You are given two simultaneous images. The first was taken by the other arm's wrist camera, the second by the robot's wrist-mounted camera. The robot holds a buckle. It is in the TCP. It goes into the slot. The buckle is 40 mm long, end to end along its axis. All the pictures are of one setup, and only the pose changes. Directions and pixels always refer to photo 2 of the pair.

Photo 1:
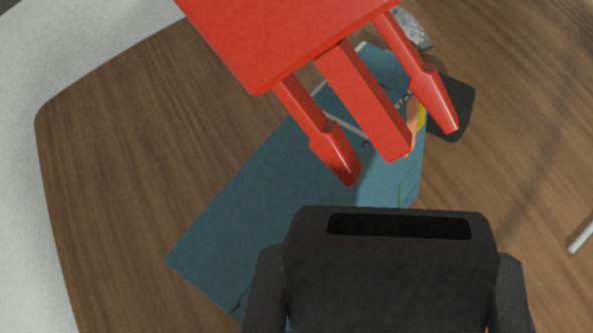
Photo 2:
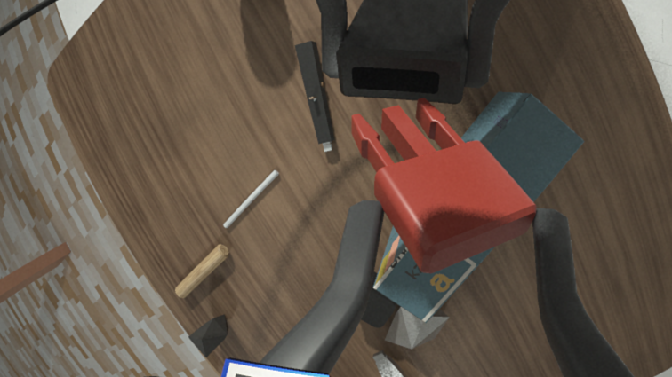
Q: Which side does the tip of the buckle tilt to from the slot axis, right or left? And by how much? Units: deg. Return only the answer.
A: left, 33°
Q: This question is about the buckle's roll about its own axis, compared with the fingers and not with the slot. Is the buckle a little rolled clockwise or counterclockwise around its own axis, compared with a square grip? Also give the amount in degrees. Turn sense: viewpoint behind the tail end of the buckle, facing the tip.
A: clockwise, 10°
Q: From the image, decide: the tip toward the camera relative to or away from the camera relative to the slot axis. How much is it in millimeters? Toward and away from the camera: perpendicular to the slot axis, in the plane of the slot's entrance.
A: away, 2.7 mm
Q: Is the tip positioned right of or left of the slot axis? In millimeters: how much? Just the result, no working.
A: right, 0.6 mm
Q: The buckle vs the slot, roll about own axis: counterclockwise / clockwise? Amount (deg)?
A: clockwise, 4°
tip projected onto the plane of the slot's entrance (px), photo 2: (395, 88)
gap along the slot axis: 11.0 mm

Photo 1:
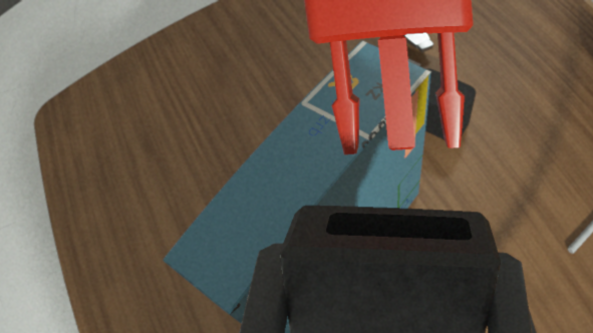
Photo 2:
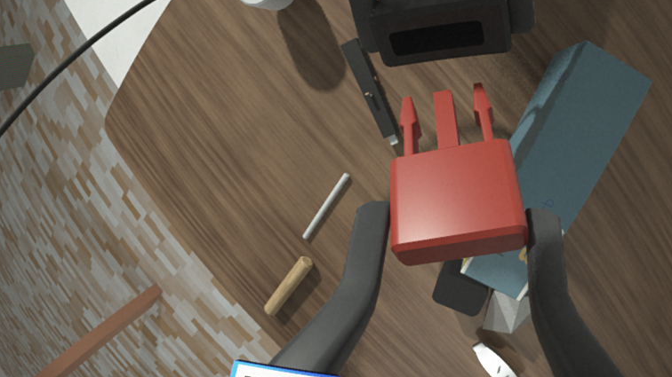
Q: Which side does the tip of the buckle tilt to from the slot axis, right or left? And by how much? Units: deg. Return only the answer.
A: left, 7°
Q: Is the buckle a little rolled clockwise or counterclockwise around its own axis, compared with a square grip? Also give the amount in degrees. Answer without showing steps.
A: counterclockwise, 11°
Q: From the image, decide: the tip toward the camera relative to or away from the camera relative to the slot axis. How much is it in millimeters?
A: away, 11.3 mm
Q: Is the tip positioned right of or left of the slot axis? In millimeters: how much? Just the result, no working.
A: right, 3.0 mm
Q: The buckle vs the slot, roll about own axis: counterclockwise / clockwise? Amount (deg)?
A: counterclockwise, 1°
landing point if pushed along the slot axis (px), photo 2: (445, 78)
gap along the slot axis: 8.4 mm

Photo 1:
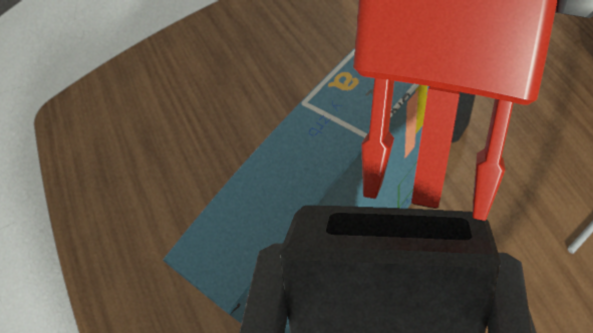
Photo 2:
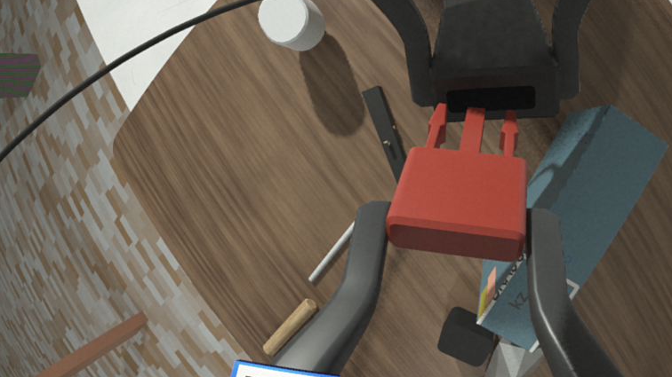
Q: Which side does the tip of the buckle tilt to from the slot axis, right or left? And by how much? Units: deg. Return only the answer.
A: right, 5°
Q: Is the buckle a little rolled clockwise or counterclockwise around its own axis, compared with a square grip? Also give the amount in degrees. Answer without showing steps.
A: 0°
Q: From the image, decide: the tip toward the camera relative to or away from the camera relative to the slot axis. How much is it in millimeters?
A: away, 3.0 mm
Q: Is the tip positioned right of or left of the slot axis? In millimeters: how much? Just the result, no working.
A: left, 3.8 mm
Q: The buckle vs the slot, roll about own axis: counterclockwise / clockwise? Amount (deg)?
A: clockwise, 8°
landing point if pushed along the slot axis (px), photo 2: (476, 109)
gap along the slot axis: 3.2 mm
